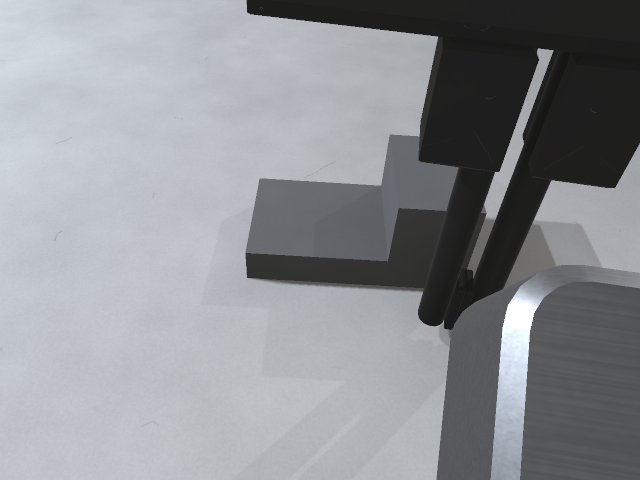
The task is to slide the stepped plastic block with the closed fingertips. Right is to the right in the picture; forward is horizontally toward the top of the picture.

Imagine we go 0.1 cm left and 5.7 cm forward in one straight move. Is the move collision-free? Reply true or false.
false
